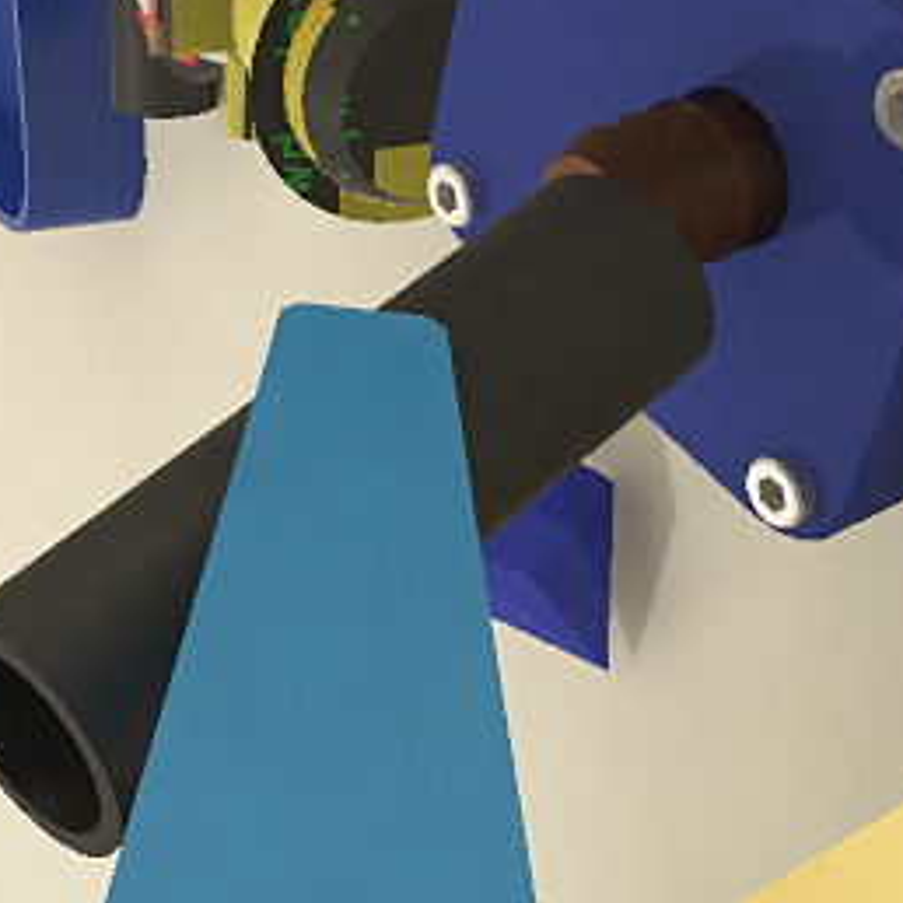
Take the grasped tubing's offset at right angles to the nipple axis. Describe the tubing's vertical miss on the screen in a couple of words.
Too far down
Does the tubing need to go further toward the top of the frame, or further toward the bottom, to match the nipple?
Further toward the top
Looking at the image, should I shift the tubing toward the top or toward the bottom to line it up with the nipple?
Shift it toward the top of the image.
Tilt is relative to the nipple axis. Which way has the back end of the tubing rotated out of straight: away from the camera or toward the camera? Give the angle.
Toward the camera, 2°
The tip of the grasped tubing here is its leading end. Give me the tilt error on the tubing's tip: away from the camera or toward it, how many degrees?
Away from the camera, 2°
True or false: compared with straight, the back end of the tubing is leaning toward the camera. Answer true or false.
true
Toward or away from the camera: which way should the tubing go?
Away from the camera
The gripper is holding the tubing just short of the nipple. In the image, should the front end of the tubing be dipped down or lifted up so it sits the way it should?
down
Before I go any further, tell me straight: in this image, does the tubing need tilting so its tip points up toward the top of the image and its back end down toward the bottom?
No
